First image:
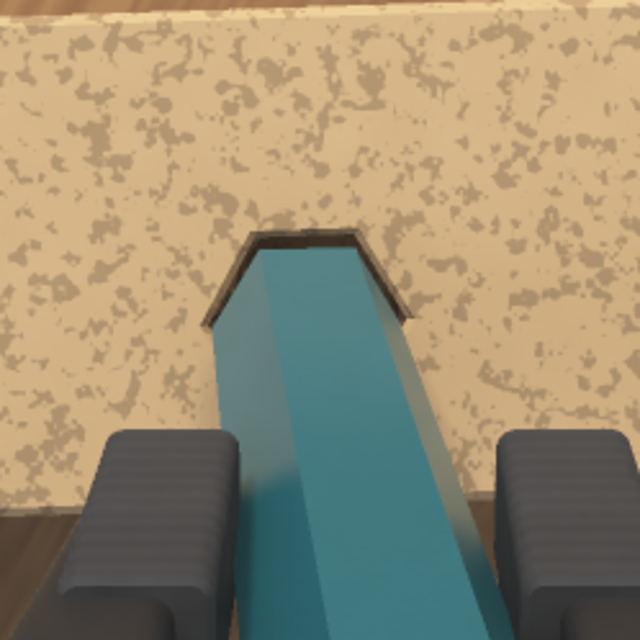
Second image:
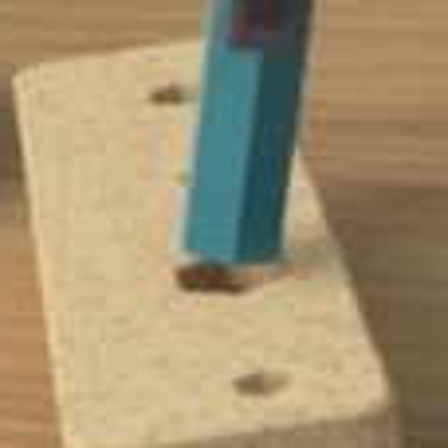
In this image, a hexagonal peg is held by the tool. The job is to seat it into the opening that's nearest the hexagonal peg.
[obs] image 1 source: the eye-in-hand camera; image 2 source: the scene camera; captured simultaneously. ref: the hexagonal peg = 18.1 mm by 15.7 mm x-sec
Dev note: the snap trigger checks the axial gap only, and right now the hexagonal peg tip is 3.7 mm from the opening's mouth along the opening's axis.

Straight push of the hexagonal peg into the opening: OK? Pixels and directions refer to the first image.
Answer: No. Tilt the hexagonal peg's back end 6 degrees left and 15 degrees up in the image, pivoting on its tip. Then slide it straight in.
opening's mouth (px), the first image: x=307, y=322
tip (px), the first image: x=306, y=326
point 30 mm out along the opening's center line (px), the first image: x=296, y=361
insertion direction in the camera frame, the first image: [-0.01, -0.02, 1.00]
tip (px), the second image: x=228, y=250
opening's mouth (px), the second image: x=231, y=271
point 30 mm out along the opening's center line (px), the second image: x=207, y=100
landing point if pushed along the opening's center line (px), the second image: x=231, y=271
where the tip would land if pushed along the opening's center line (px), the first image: x=307, y=322
